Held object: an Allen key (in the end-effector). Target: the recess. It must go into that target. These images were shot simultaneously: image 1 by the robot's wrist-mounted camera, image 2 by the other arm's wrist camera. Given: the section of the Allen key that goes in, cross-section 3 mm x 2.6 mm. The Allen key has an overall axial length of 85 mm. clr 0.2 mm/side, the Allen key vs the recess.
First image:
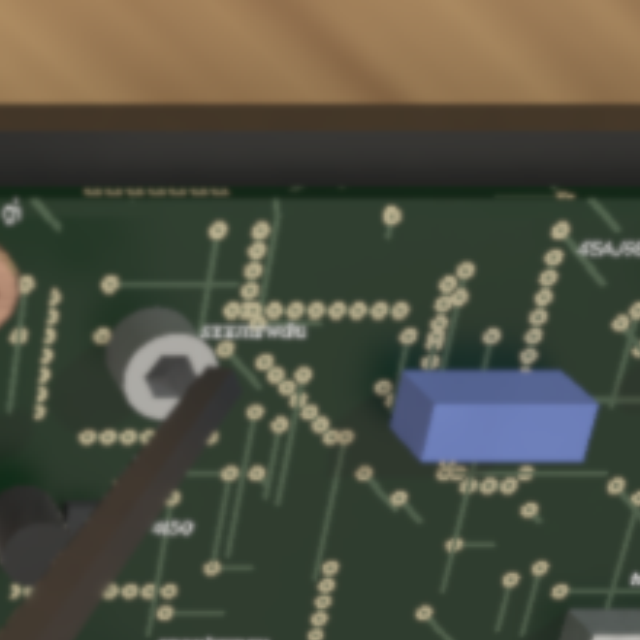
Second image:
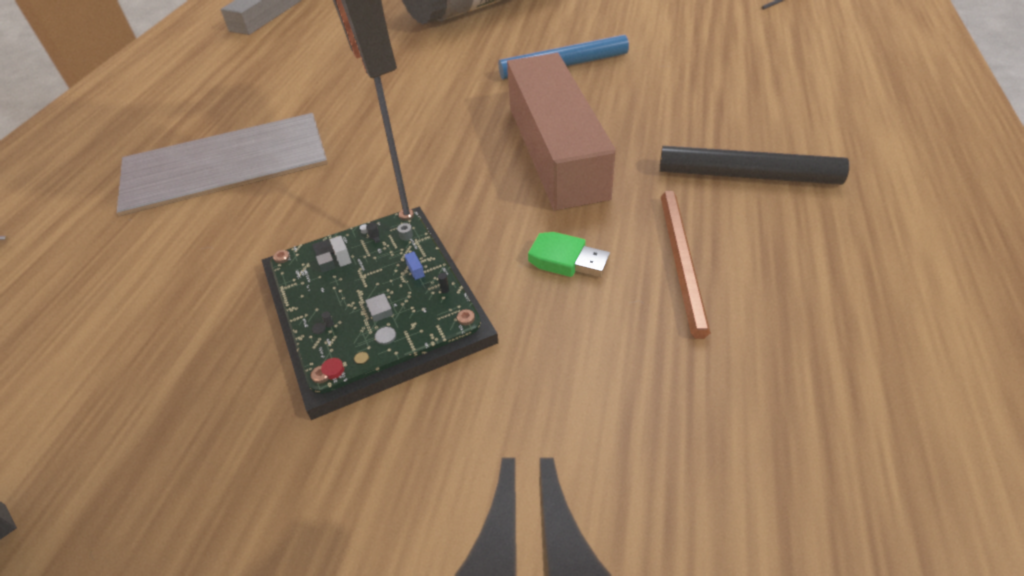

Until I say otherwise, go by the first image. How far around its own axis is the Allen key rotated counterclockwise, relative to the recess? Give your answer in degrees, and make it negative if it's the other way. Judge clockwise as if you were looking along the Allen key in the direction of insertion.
0

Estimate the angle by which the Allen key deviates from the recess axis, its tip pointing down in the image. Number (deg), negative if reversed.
6

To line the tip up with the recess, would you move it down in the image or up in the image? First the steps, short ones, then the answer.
Tip at (217, 386), recess at (170, 377)
Gap along the axis ≈ 6.8 mm
Pushed straight in, it lands at (184, 343)
Its miss has a component of 33.7 px up in the image
Scale that way ≈ 14.54 px/mm
Offset = 33.7 / 14.54 = 2.3 mm
=> down
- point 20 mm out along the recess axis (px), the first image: (274, 520)
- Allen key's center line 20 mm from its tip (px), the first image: (146, 484)
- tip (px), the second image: (407, 214)
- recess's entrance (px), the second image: (404, 227)
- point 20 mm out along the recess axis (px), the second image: (395, 191)
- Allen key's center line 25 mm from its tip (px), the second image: (394, 156)
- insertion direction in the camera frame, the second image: [0.05, 0.68, 0.73]
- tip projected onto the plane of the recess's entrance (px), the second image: (409, 226)
